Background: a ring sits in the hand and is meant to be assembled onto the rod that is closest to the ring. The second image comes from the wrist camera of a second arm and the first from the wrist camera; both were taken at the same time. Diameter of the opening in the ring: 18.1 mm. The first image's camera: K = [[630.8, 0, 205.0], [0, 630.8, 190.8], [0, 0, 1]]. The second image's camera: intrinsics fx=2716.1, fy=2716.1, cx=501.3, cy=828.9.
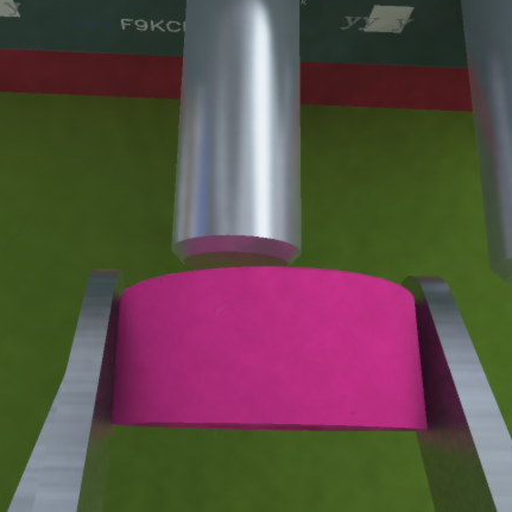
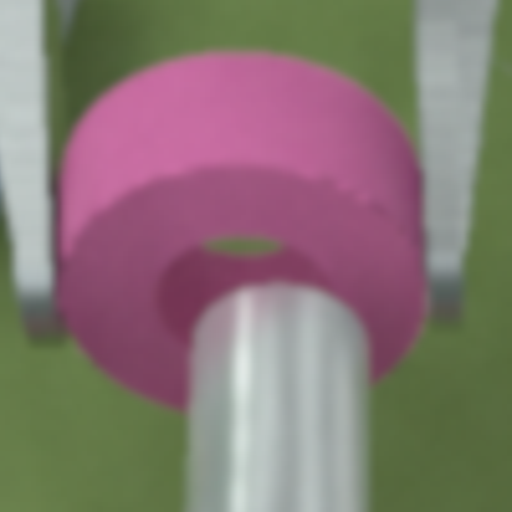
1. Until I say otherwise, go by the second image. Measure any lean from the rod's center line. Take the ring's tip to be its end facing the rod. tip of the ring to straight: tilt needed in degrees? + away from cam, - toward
-2°

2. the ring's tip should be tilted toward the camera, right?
yes

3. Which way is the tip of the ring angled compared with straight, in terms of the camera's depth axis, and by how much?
Away from the camera, 2°

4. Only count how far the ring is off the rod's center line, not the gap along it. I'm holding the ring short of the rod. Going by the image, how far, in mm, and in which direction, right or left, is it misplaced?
4 mm, left
